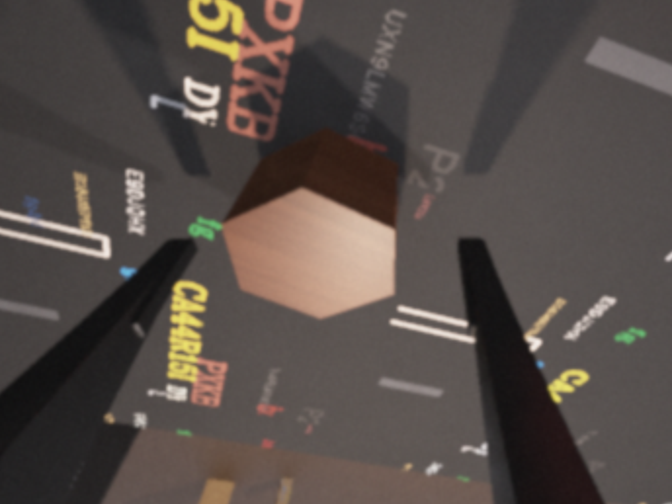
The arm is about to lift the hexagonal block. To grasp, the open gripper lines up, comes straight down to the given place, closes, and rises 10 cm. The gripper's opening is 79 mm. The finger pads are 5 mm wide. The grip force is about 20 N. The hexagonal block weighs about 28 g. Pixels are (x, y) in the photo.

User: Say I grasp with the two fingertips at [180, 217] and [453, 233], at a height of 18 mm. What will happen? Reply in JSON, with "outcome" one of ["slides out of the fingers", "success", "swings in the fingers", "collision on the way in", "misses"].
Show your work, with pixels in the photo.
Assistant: Way in: clear.
The fingers overlap it by 11 mm from their tips.
Width at the pads: 43 mm
Once gripped, the pads press on it head-on.
Weight: about 28 g
Center of mass: [323, 223], 2 mm horizontally from the middle of where it's gripped
The pads can hold that.
Answer: {"outcome": "success"}
